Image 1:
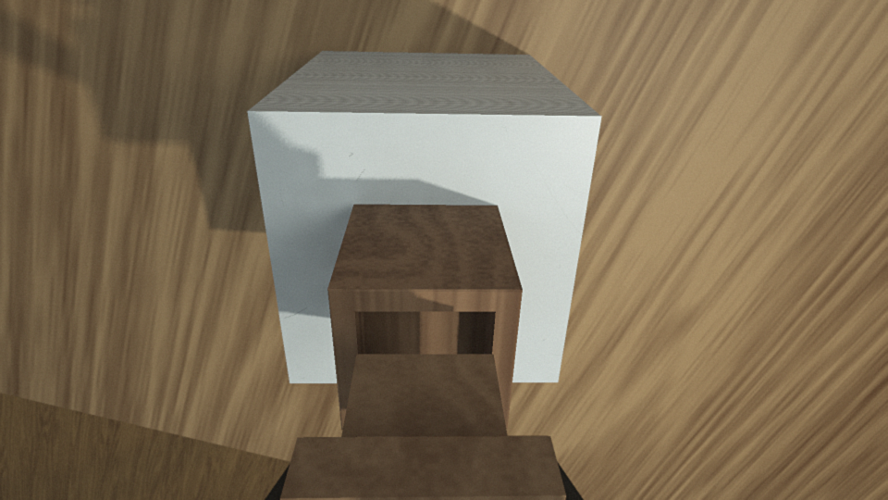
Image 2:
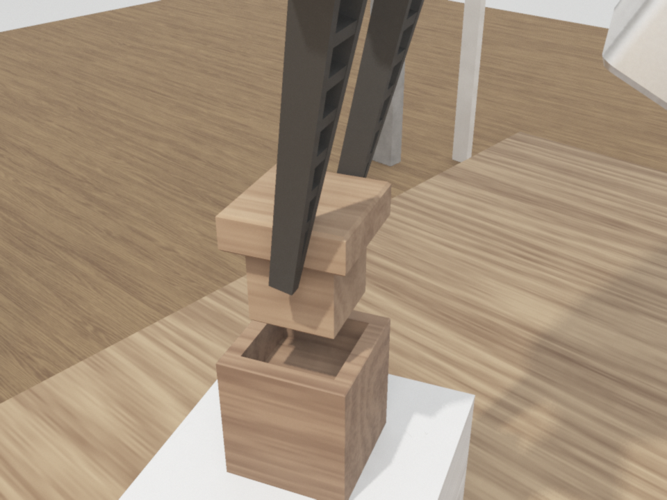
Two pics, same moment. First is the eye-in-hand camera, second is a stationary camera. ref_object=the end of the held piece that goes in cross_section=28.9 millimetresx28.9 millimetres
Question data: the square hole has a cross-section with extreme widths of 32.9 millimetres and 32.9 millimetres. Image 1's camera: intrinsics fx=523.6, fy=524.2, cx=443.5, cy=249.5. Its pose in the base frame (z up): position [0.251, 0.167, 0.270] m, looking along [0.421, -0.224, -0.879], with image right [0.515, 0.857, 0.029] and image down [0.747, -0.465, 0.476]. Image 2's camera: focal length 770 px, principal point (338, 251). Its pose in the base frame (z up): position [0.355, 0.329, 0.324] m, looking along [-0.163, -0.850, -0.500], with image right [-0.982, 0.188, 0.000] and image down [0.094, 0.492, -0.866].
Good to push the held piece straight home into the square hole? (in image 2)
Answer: Yes. It's lined up and straight, so push it straight in.
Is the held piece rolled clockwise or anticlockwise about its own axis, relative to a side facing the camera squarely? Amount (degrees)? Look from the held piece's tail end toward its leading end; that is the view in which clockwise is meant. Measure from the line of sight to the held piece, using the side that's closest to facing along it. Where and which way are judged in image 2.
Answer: clockwise, 24 degrees
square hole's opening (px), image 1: (425, 366)
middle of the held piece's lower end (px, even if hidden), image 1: (425, 401)
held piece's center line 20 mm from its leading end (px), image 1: (424, 476)
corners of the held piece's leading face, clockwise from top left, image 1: (363, 355), (487, 354), (480, 442), (369, 442)
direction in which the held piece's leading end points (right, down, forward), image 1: [-0.03, -0.47, 0.88]
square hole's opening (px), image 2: (306, 339)
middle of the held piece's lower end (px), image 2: (309, 307)
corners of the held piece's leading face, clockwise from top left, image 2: (289, 279), (360, 295), (331, 339), (254, 320)
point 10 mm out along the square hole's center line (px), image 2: (306, 314)
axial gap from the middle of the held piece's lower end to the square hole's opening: 13.1 mm
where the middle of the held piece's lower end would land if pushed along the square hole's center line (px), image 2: (309, 339)
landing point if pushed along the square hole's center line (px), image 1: (425, 362)
